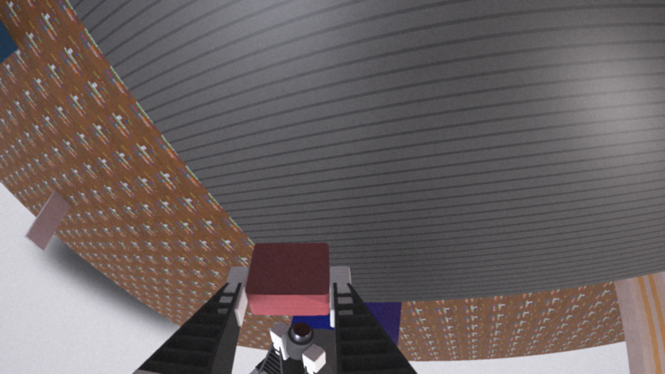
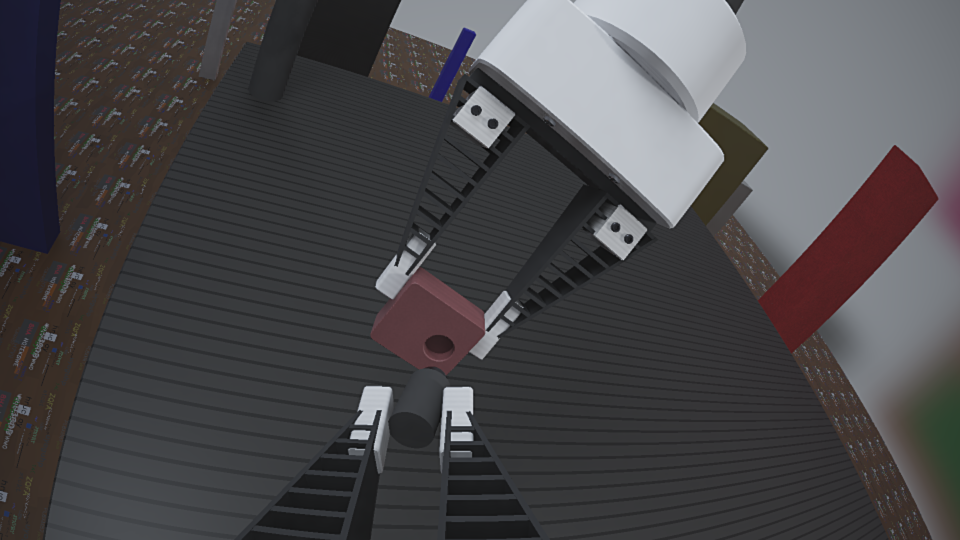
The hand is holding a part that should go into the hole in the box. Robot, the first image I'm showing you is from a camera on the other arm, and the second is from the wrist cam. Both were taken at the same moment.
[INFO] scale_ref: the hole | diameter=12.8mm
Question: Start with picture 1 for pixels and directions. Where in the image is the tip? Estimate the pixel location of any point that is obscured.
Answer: (301, 329)
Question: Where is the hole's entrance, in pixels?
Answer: (307, 285)
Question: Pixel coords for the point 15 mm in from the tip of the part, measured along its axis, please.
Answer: (299, 339)
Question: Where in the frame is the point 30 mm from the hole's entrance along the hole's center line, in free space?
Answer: (310, 318)
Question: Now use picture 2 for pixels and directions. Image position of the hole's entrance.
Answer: (438, 348)
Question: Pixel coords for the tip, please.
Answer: (433, 377)
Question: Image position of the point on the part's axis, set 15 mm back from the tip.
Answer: (422, 402)
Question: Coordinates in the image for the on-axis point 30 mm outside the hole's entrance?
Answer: (434, 391)
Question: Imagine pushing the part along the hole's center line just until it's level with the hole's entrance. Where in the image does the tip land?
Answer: (438, 331)
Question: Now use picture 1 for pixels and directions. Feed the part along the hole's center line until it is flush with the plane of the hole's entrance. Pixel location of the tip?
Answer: (297, 295)
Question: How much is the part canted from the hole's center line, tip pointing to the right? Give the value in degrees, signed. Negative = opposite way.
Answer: +8
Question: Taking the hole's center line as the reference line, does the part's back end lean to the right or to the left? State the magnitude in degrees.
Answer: 8° left
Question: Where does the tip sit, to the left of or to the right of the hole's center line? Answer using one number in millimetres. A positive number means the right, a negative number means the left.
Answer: -5.7
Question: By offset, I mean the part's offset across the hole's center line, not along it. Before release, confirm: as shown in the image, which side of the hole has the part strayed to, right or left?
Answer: Left
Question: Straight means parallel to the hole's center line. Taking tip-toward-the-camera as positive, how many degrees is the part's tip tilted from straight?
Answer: 7 degrees
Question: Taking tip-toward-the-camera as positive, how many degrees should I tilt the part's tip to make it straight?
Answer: -7 degrees
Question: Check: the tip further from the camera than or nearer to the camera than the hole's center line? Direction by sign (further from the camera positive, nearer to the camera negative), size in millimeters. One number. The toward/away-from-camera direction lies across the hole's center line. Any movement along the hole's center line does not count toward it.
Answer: -5.9
